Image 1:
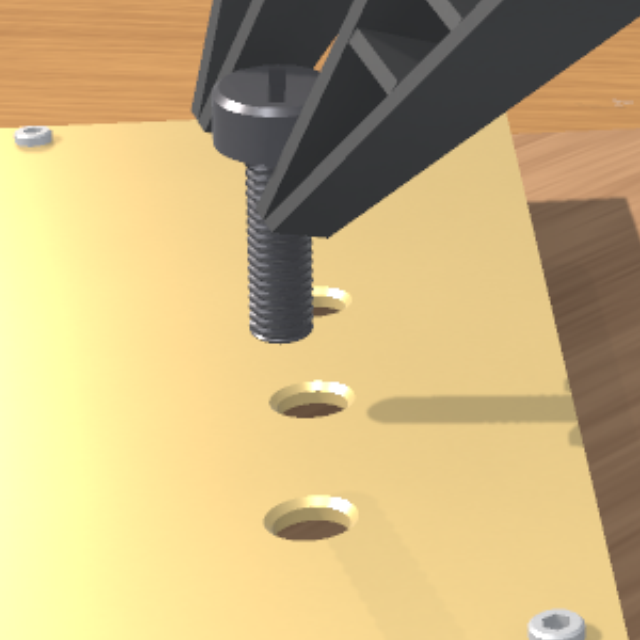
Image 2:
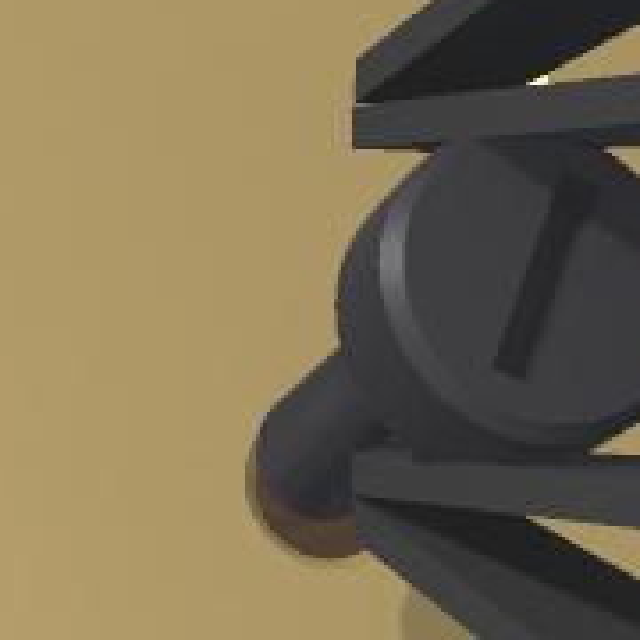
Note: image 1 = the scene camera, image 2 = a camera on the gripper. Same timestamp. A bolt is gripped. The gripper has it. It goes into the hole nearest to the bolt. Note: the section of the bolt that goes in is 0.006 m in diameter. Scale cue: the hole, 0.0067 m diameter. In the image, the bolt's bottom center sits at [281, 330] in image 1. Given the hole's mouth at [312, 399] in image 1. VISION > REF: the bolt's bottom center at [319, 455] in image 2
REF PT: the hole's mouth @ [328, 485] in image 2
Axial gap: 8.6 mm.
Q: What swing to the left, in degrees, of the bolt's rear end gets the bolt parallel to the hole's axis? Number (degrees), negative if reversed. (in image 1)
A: +2
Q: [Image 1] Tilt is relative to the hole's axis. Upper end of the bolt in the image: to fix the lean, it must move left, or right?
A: left
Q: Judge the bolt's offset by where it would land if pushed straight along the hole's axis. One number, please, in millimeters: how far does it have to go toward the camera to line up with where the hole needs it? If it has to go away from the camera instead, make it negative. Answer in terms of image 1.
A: -2.7 mm
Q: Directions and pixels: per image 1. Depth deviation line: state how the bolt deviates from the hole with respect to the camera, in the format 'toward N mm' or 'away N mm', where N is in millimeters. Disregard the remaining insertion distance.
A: toward 2.7 mm
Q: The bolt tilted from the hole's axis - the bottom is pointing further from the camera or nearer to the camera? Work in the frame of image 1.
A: further
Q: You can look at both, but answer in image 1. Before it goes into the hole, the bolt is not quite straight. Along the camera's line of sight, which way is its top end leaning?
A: Toward the camera
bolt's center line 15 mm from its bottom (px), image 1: [278, 183]
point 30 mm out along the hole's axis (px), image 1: [294, 101]
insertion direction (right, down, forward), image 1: [-0.01, 0.94, 0.34]
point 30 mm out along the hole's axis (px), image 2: [585, 216]
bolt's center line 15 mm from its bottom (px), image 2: [445, 357]
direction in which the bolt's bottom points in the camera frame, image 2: [-0.22, 0.31, 0.93]
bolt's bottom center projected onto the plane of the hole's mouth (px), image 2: [263, 517]
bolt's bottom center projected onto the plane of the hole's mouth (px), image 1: [286, 413]
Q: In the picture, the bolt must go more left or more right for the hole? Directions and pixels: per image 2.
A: More right
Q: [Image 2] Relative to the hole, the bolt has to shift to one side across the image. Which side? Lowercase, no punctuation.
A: right
